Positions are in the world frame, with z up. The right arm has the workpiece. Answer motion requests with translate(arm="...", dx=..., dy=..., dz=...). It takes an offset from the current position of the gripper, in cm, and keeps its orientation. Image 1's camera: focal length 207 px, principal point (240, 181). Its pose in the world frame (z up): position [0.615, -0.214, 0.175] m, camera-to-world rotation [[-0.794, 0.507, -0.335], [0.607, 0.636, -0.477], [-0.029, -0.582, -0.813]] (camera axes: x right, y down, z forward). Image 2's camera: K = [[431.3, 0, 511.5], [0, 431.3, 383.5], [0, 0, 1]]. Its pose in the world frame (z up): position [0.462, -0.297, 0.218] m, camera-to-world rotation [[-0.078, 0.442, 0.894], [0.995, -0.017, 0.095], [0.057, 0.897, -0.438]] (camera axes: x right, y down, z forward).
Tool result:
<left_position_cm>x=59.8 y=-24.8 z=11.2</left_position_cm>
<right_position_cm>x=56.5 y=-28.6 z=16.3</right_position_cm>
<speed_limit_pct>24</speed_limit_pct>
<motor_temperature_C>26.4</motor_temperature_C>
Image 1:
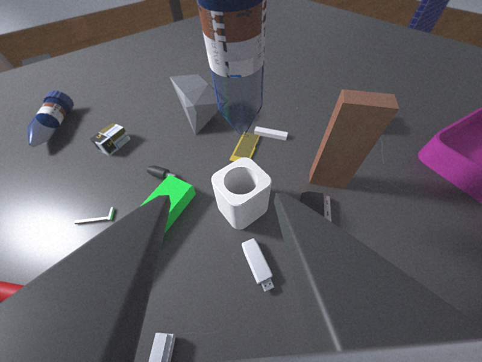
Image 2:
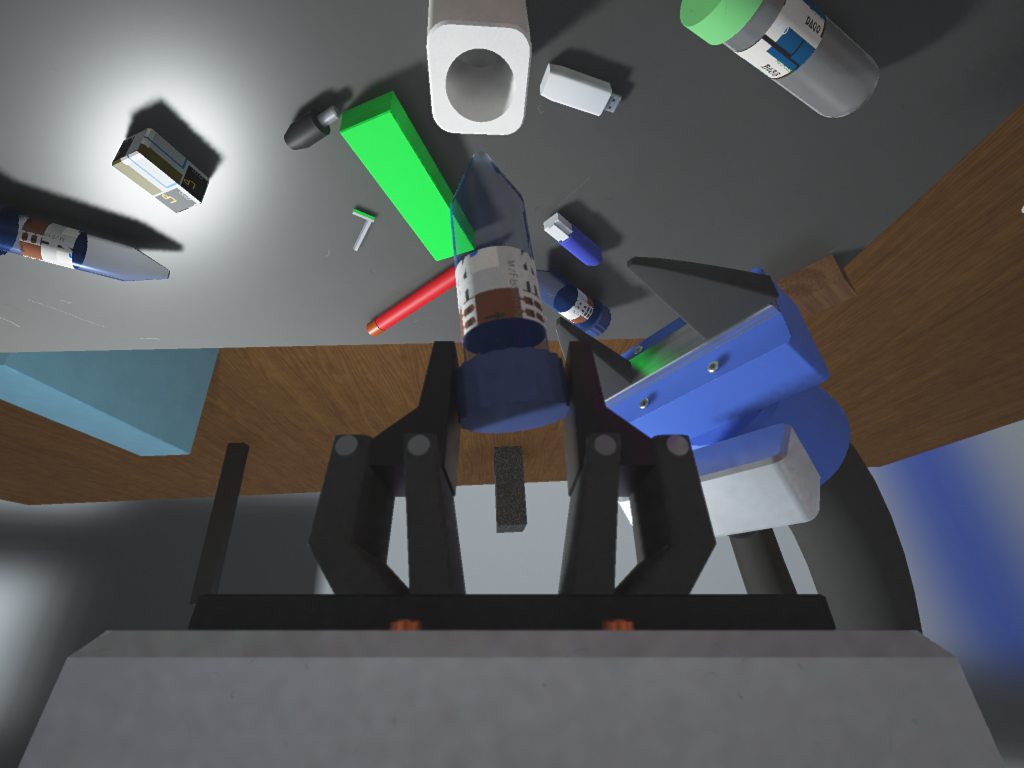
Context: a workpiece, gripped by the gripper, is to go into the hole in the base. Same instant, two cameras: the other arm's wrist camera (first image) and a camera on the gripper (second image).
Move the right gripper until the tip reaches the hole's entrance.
translate(arm="right", dx=0.4, dy=0.1, dz=-4.6)
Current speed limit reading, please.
24%
